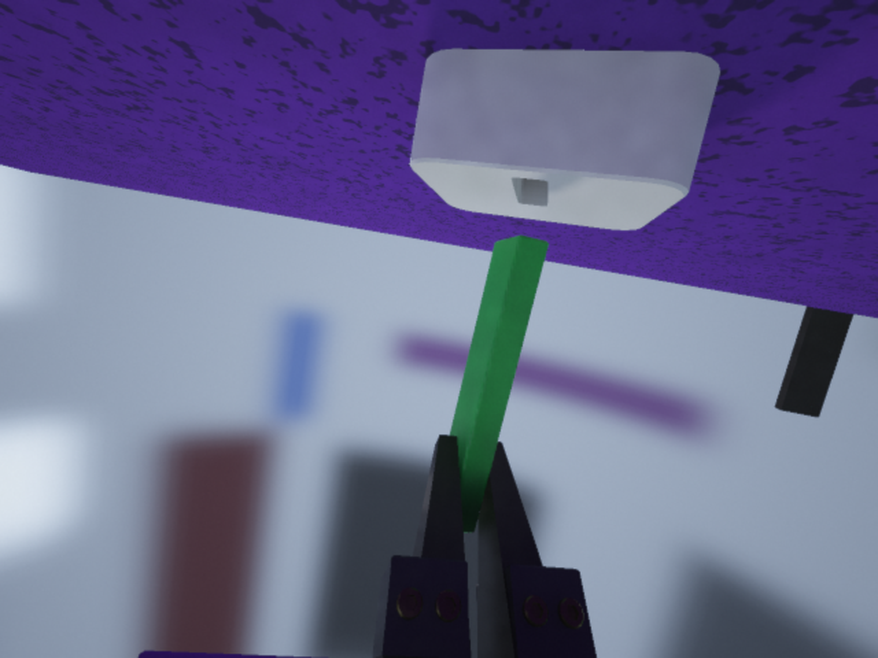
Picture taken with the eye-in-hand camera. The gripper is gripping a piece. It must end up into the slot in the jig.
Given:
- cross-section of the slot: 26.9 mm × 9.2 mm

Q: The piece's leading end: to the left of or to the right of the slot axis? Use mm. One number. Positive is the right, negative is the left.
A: -0.6
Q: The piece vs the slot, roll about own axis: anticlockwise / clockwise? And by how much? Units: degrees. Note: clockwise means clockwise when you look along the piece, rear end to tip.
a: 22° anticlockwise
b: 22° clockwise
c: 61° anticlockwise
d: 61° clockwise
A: b
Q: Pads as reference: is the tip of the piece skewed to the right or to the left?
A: right
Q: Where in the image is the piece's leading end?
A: (519, 241)
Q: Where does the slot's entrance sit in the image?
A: (531, 193)
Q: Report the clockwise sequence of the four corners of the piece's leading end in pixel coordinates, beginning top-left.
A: (496, 241), (521, 234), (547, 241), (517, 246)
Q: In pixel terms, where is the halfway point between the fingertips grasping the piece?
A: (468, 441)
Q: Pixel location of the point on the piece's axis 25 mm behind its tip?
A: (499, 324)
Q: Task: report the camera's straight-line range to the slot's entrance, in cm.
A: 11.2 cm
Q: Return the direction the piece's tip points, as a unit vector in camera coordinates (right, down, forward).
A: [0.21, -0.97, -0.15]
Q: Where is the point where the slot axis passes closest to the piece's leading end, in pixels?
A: (521, 240)
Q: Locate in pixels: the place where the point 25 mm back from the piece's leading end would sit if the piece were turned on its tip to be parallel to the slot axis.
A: (502, 324)
